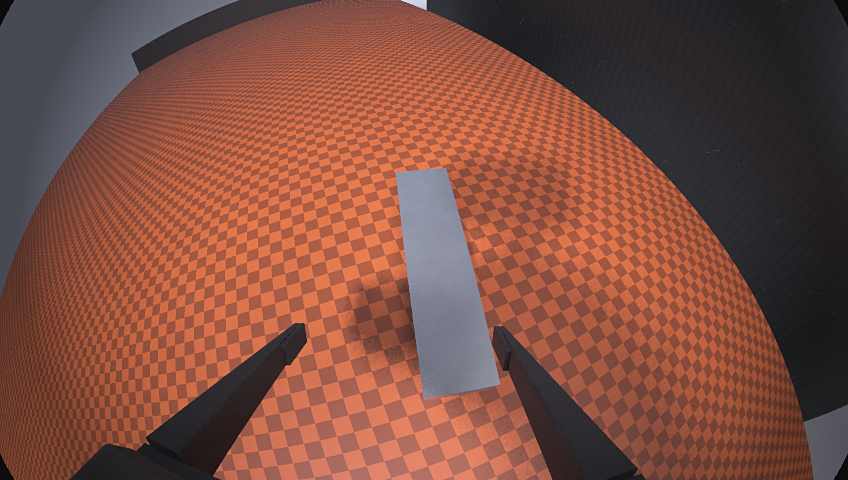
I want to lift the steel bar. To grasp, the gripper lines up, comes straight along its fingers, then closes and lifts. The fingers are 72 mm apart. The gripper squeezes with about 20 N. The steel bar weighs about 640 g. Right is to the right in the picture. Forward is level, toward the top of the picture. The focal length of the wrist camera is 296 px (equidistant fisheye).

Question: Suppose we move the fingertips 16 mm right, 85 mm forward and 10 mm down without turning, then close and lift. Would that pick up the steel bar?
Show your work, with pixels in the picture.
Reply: Open fingertips: [370, 191] and [497, 191]
Their height above the table: 37 mm
Way in: clear.
Between the pads: nothing. They close 25 mm short of it.
Answer: No

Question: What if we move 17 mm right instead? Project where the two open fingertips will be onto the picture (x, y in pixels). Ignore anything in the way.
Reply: [348, 335] and [535, 332]

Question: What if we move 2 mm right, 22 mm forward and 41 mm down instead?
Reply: [342, 317] and [476, 318]

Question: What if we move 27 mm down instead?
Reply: [326, 349] and [480, 352]

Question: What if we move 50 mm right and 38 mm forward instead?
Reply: [432, 252] and [582, 251]

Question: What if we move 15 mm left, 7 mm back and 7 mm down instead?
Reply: [276, 350] and [451, 359]

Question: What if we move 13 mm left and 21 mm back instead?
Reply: [268, 379] and [459, 392]

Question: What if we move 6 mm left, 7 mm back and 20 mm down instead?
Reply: [308, 360] and [471, 365]
